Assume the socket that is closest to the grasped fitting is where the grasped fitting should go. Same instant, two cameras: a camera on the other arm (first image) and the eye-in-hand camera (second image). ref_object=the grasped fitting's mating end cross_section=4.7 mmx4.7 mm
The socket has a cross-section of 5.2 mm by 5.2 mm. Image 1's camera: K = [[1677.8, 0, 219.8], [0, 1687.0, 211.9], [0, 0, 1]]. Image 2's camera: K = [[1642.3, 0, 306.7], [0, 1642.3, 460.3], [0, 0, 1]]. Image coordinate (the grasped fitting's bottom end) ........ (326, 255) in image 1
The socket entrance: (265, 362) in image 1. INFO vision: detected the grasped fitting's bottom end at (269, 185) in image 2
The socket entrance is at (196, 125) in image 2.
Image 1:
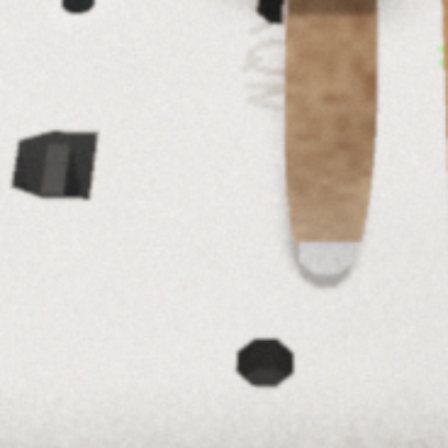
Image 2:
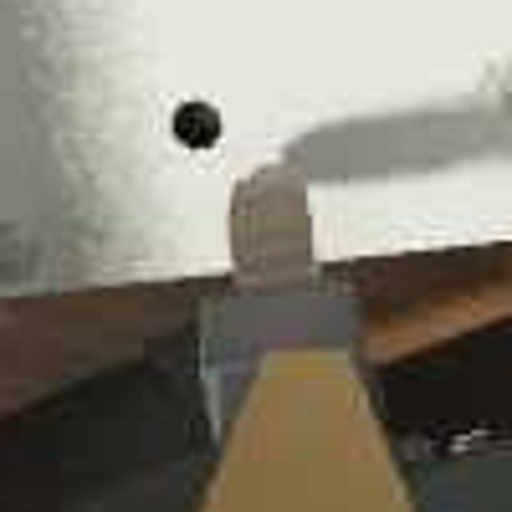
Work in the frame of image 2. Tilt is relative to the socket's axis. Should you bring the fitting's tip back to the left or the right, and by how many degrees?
The right, 3.0°
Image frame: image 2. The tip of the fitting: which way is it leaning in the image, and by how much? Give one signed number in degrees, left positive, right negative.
3.0°
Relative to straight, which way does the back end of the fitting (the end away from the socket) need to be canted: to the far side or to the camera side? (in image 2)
Far side
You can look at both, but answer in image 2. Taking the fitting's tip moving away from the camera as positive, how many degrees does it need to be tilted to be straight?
-1.7°
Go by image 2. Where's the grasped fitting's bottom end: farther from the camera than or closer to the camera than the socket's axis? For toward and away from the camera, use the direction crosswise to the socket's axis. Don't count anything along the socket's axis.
farther
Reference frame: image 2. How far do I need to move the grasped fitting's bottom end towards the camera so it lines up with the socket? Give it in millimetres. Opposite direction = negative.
+2.9
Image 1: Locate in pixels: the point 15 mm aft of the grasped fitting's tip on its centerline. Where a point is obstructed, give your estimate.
(328, 137)
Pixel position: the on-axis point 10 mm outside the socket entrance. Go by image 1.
(264, 297)
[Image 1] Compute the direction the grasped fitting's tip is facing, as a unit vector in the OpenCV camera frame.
[0.04, 0.66, 0.75]
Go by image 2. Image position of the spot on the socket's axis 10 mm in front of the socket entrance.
(189, 156)
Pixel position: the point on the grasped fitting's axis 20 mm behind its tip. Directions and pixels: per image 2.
(275, 254)
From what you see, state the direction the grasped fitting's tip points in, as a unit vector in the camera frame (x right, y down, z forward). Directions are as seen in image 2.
[-0.05, -0.47, 0.88]
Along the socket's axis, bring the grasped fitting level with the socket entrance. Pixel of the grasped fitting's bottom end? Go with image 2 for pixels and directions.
(271, 164)
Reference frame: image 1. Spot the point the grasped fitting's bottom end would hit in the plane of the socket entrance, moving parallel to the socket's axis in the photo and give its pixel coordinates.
(324, 297)
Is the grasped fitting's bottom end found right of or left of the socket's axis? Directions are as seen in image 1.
right
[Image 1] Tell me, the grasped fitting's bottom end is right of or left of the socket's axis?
right
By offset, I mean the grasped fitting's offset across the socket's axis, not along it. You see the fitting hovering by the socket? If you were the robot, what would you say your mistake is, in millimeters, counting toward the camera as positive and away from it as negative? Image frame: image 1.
-7.2 mm
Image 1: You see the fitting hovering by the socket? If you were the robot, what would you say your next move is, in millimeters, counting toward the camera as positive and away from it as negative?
+7.2 mm
